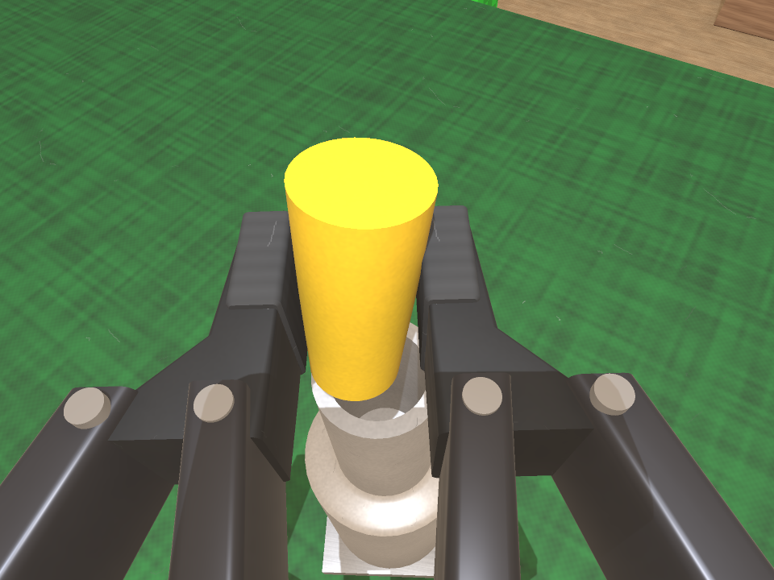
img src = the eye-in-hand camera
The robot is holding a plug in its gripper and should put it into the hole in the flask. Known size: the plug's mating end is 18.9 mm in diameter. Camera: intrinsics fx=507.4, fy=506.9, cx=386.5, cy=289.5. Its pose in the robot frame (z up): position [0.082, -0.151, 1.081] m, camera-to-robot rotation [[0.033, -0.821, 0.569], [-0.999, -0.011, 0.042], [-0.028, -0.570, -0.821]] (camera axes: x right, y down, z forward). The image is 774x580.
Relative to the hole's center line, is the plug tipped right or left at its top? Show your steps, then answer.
Tip at (354, 361)
30 mm back along its center line: (359, 247)
If it were straight, that would be at (338, 266)
The difference has a component of 23.7 px right
At about 6.87 px/mm, that's 23.7 / 6.87 = 3.4 mm
Its top leans asin(3.4 / 30) = 7° that way, so its tip points left
Answer: right
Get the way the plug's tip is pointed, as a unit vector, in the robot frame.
[-0.13, 0.09, -0.99]
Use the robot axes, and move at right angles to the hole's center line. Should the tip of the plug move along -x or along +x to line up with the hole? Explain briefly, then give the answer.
Move right ≈ 4.1 mm, along [0.18, -0.98, 0.00]
Move farther from the camera ≈ -2.2 mm, along [0.98, 0.18, 0.00]
x: 4.1 × 0.18 + -2.2 × 0.98 = -1.4 mm
Answer: -x
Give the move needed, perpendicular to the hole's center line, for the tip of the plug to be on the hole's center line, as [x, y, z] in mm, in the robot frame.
[-1.5, -4.5, 0.0]
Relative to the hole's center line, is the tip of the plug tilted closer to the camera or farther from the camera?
closer
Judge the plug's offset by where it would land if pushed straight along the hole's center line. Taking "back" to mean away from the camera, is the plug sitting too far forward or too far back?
too far back
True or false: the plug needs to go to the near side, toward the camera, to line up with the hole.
True
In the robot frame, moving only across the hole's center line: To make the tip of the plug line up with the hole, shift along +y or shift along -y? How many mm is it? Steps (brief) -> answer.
Move right ≈ 4.1 mm, along [0.18, -0.98, 0.00]
Move farther from the camera ≈ -2.2 mm, along [0.98, 0.18, 0.00]
y: 4.1 × -0.98 + -2.2 × 0.18 = -4.4 mm
Answer: -y, 4.4 mm
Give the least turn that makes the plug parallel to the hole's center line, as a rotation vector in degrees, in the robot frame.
[-5, -8, 0]
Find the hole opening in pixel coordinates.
(378, 372)
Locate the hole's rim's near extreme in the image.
(385, 420)
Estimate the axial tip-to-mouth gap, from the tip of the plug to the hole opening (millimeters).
1.5 mm
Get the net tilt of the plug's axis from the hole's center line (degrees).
9 degrees
